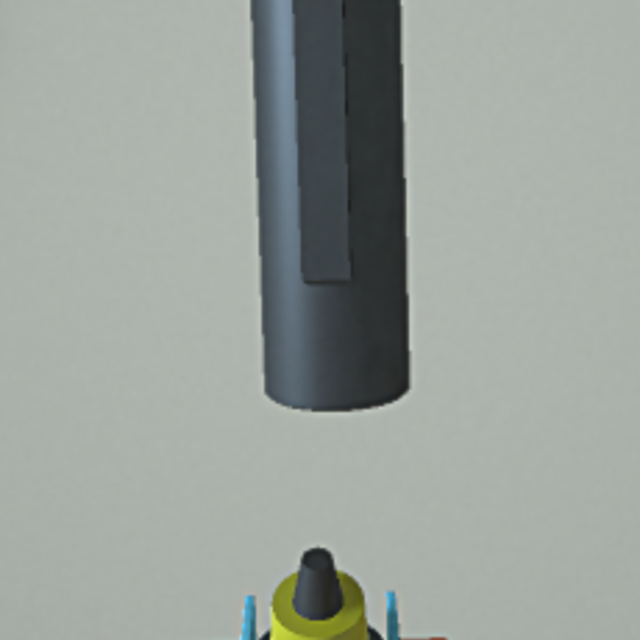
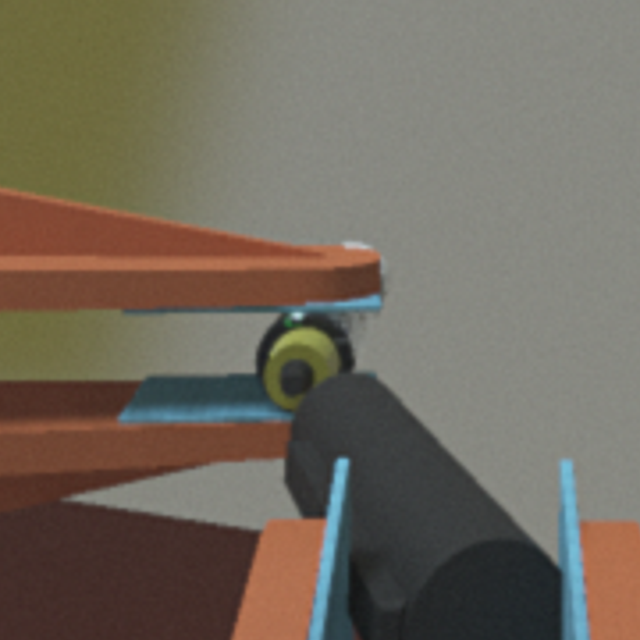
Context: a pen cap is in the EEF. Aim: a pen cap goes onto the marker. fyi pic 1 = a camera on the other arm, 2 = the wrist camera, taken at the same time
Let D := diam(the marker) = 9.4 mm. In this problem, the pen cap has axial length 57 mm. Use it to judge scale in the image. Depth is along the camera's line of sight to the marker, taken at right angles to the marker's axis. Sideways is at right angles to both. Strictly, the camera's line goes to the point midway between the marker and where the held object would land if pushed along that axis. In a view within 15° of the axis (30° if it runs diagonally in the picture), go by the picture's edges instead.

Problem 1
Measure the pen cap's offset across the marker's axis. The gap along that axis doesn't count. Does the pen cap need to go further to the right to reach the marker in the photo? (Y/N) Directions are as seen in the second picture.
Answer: N
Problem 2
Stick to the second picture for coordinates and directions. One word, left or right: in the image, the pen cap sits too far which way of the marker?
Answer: right
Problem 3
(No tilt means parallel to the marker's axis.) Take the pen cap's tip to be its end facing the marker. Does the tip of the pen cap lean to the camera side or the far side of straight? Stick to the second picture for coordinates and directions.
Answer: It leans to the far side, by 7.6°.
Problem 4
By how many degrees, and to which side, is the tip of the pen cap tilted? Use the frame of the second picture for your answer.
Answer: 15.1° to the left
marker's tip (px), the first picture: [317, 558]
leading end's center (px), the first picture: [337, 389]
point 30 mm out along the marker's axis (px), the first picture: [307, 254]
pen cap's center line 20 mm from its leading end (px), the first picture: [331, 173]
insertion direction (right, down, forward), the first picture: [0.02, 0.93, 0.36]
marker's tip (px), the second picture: [291, 386]
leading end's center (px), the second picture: [346, 431]
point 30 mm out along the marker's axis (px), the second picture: [249, 458]
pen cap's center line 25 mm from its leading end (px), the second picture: [395, 498]
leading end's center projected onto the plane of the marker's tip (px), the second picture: [356, 404]
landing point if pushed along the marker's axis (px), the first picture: [339, 496]
